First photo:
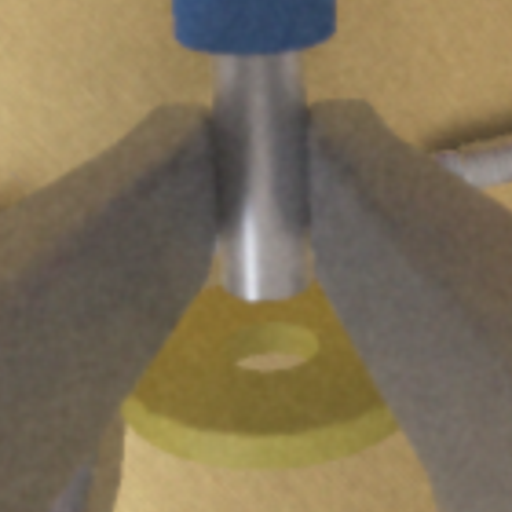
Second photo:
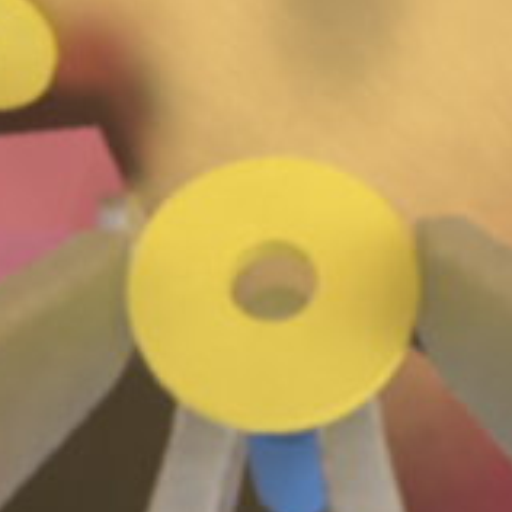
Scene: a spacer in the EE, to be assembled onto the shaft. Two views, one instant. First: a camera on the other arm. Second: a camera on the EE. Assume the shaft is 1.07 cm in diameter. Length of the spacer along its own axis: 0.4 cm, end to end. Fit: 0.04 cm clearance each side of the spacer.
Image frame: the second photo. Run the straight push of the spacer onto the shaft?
Yes. It's lined up and straight, so guide it straight on.
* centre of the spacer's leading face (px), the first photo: (270,345)
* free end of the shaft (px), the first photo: (267,279)
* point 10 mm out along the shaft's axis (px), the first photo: (270,354)
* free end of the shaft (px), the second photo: (277,320)
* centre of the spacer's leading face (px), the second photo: (274,294)
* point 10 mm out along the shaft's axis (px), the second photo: (273,290)
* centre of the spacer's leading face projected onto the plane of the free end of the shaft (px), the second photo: (277,320)
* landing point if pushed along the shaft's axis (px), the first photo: (267,279)
